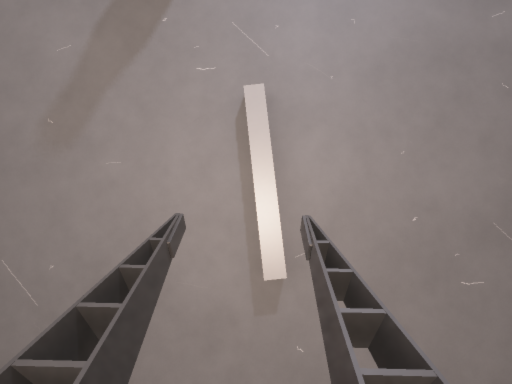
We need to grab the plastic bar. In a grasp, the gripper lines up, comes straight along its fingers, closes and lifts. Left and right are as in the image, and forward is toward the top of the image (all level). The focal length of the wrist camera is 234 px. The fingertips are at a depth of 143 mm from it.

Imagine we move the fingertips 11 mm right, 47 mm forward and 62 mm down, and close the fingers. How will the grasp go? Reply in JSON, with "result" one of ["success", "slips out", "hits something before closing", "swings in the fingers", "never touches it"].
{"result": "success"}
